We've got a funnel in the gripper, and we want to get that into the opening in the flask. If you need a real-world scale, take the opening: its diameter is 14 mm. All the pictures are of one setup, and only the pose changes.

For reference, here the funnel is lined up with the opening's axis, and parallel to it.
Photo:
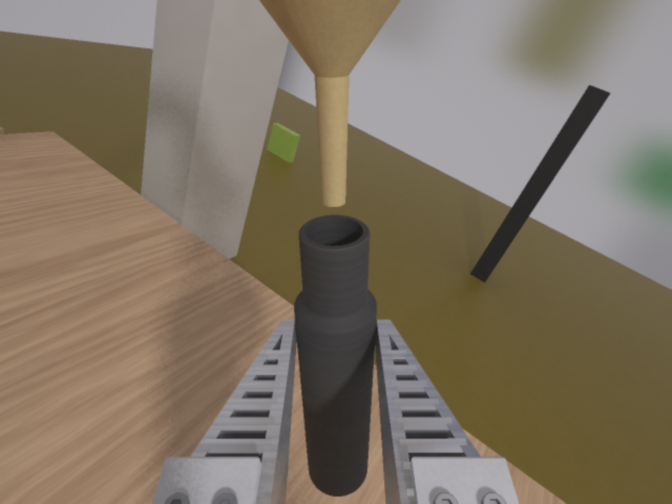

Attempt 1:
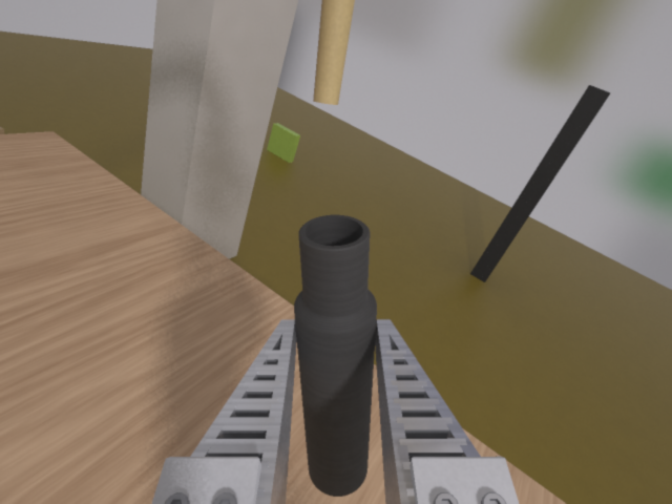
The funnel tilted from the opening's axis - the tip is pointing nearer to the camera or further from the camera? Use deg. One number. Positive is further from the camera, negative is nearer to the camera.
-9
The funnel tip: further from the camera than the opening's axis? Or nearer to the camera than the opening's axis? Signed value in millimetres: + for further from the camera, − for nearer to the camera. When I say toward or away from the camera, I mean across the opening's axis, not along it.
5.2
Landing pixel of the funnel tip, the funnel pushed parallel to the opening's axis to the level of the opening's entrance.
[328, 220]
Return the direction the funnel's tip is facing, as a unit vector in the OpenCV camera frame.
[-0.14, 0.90, 0.40]

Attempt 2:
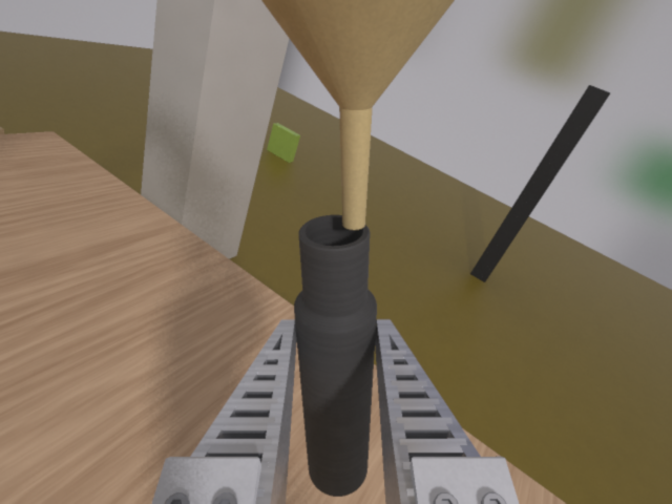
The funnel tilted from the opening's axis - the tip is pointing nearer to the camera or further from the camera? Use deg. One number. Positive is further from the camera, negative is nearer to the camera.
-1
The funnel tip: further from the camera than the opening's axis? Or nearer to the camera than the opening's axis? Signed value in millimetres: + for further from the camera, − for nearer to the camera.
0.5
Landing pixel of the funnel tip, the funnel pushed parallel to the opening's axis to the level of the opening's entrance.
[353, 229]
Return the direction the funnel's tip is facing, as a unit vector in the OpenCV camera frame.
[0.01, 0.84, 0.54]

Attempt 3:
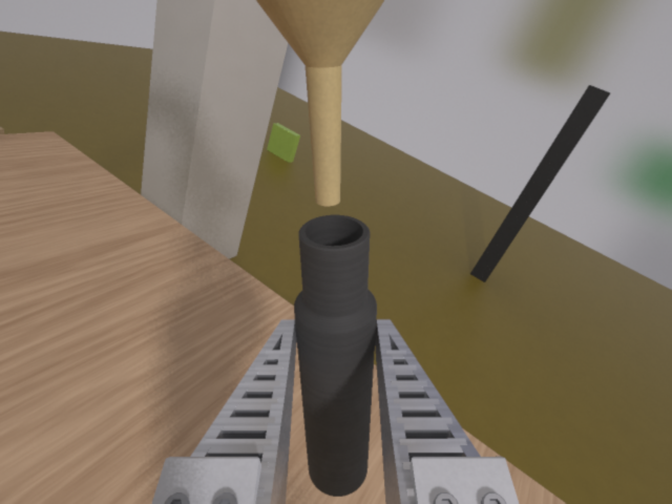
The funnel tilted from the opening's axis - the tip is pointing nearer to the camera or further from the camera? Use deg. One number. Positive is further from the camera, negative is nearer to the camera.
0
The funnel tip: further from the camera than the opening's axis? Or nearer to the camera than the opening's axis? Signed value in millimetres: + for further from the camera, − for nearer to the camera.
-4.2
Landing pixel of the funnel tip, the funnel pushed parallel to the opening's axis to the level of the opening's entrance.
[328, 239]
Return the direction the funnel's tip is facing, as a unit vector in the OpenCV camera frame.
[0.02, 0.84, 0.54]

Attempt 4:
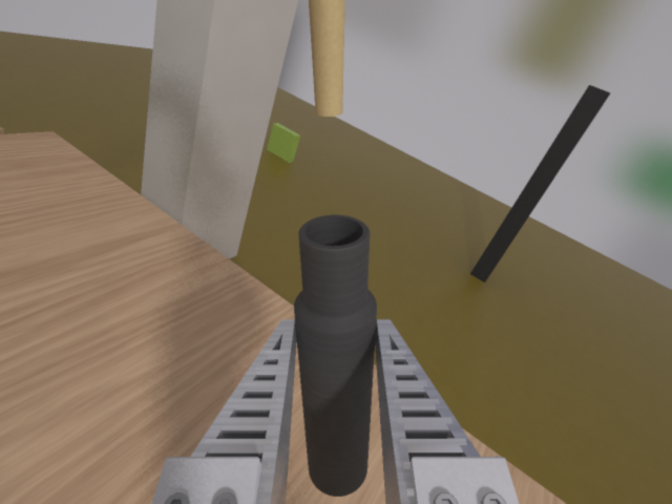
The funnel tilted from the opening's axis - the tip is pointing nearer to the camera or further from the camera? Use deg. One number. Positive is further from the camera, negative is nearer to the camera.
0
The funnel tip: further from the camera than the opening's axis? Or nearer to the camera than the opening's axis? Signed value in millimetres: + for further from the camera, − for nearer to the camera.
-1.9
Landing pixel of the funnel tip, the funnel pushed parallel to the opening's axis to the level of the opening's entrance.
[331, 234]
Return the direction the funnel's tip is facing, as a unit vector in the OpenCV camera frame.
[0.01, 0.84, 0.55]

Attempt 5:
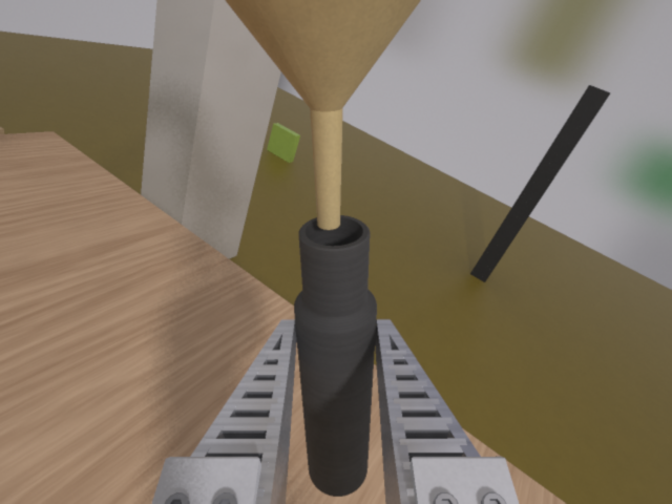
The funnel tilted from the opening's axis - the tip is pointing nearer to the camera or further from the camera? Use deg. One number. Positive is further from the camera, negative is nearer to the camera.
0
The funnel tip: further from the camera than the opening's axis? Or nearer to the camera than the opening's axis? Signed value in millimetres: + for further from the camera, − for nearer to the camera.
0.9
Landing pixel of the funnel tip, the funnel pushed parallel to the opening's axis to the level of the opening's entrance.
[328, 228]
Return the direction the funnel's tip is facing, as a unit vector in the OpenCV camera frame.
[0.01, 0.84, 0.55]
